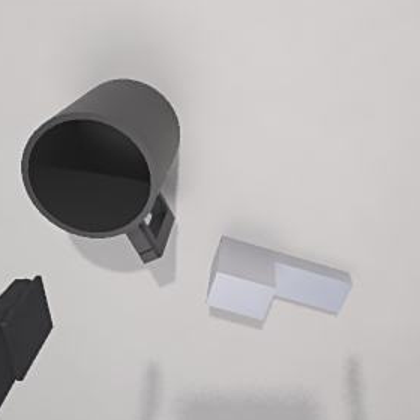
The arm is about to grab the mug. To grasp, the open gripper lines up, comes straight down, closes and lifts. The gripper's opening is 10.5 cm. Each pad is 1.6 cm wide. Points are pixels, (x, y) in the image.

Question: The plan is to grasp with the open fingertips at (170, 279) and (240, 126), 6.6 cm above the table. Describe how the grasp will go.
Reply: The fingers miss it, and close on air.
